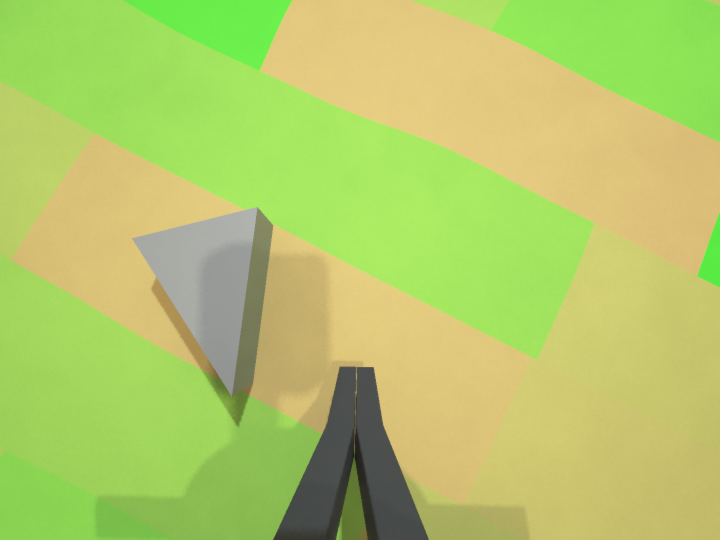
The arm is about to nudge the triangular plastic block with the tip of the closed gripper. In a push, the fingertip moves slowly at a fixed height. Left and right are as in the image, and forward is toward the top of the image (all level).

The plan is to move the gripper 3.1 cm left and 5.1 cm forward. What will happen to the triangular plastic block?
It slides, and turns counterclockwise by about 10° (seen from above).
